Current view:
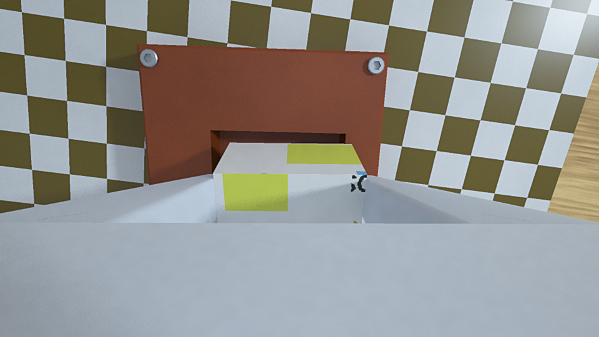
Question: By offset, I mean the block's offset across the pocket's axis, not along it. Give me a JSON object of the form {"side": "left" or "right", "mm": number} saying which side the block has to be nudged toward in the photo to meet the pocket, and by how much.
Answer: {"side": "left", "mm": 5.5}
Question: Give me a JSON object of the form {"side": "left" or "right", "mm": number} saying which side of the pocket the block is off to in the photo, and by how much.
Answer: {"side": "right", "mm": 5.5}
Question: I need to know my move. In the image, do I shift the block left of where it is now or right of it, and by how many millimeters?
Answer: Left of it, 5.5 mm
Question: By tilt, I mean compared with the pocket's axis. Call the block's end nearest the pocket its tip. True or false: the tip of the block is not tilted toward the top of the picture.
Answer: False
